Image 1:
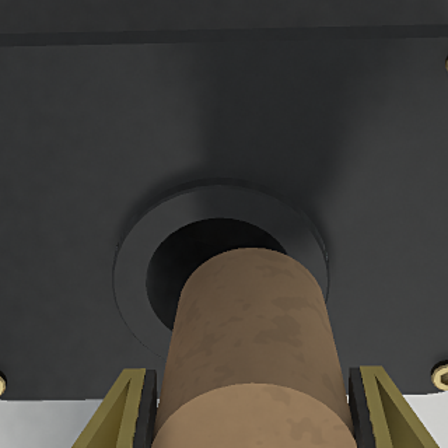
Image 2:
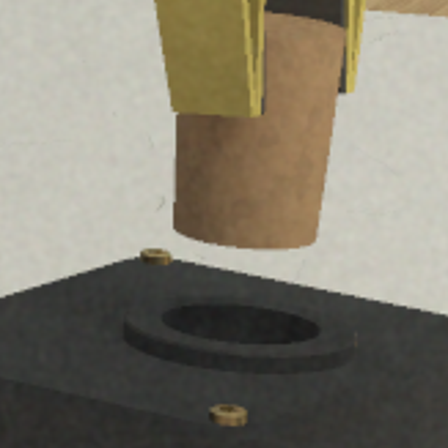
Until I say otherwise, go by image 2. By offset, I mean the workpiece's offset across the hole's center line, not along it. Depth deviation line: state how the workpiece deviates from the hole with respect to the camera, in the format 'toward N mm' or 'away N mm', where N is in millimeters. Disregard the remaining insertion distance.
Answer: away 6 mm
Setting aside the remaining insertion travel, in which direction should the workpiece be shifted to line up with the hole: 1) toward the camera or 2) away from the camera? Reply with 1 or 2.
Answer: 1
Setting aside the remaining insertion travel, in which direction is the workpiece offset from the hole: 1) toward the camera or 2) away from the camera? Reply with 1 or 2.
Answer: 2
